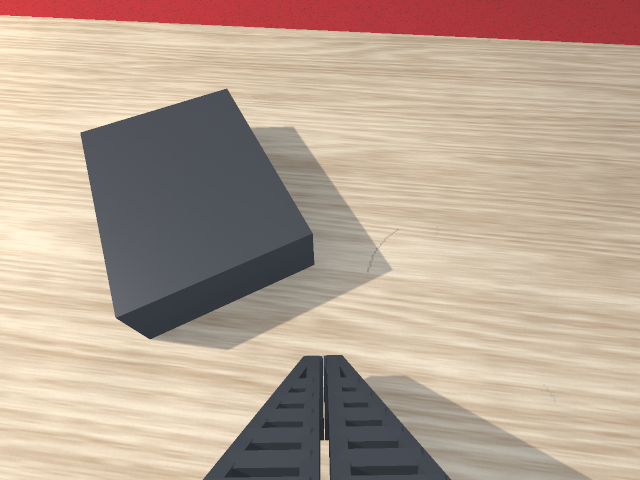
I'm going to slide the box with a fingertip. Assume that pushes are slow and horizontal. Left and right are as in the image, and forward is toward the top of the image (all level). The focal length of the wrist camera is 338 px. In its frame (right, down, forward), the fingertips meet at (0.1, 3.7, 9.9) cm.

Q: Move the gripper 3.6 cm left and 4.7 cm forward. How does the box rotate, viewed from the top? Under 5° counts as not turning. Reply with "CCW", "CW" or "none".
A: none
